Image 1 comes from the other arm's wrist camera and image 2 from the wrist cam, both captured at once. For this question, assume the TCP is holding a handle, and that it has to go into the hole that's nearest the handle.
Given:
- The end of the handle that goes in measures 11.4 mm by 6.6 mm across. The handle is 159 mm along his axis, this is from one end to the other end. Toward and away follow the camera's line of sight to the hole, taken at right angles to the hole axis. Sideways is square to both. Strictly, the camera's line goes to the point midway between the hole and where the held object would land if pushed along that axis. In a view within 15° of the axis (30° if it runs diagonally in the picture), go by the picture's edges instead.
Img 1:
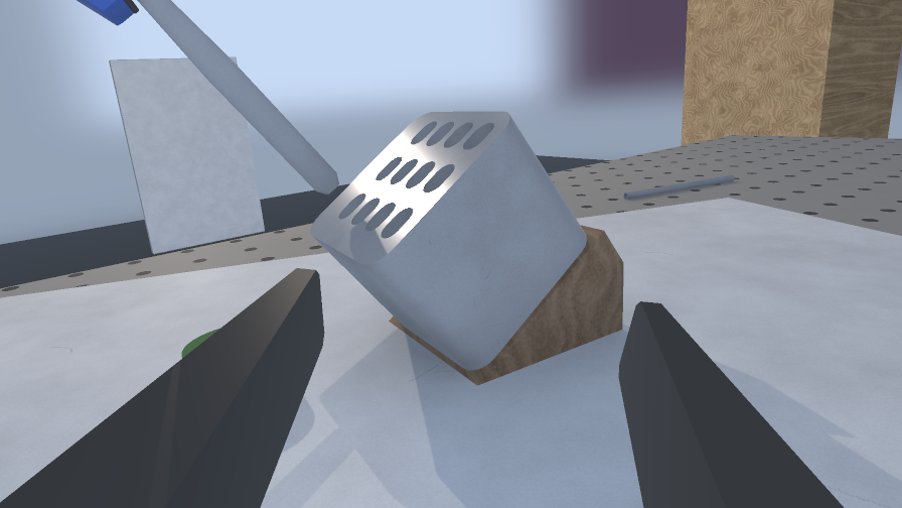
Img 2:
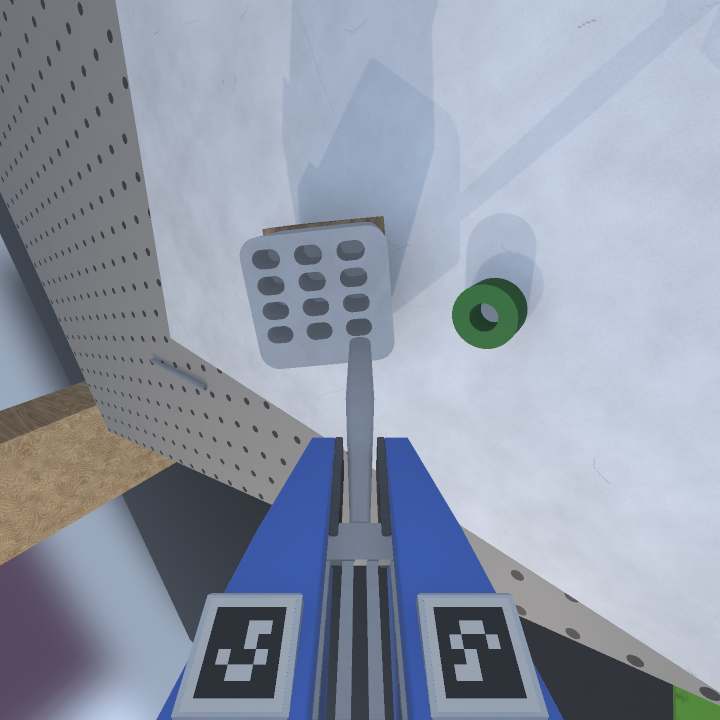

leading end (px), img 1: (333, 188)
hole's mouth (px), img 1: (352, 206)
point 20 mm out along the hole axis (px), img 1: (319, 170)
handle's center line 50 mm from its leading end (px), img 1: (240, 92)
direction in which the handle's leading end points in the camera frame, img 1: [0.59, 0.67, 0.45]
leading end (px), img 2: (359, 340)
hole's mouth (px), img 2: (358, 327)
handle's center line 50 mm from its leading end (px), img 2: (359, 386)
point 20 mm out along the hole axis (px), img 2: (358, 338)
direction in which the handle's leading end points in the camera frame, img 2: [0.00, -0.43, 0.90]
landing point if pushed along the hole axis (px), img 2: (360, 335)
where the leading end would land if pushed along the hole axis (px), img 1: (347, 205)
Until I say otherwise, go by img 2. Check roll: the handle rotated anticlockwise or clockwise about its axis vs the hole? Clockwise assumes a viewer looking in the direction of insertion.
clockwise
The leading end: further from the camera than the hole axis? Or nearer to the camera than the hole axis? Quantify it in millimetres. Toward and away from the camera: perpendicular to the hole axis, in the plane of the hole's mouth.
further, 4.5 mm
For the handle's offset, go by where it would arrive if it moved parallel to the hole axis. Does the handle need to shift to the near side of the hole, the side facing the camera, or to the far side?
near
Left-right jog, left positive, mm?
0.8 mm
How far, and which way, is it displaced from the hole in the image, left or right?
0.8 mm right
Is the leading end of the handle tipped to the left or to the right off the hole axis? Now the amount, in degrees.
left, 1 degree
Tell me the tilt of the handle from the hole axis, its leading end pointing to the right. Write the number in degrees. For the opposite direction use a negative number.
-1
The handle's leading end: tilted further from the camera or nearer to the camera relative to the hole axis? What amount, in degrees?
nearer, 4 degrees
